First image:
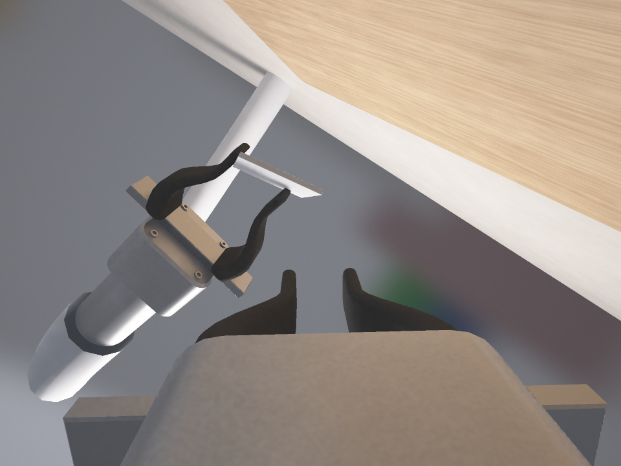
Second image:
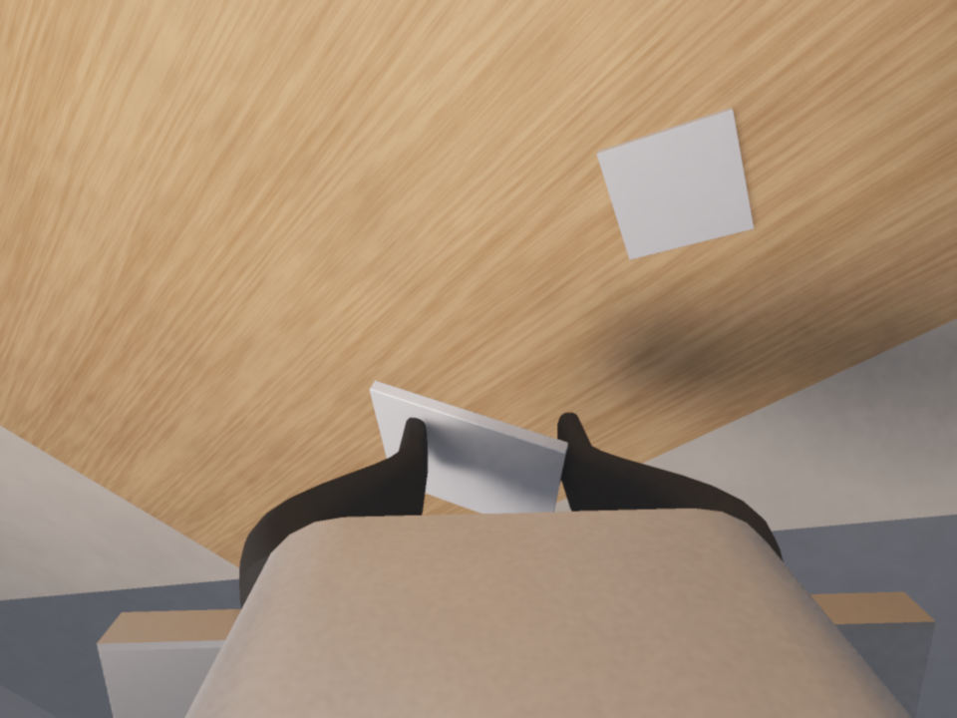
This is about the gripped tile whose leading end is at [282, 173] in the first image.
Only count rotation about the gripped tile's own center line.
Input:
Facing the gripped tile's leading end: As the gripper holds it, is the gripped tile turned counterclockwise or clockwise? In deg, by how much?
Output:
Counterclockwise, 23°
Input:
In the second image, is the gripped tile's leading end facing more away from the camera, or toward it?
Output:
Away
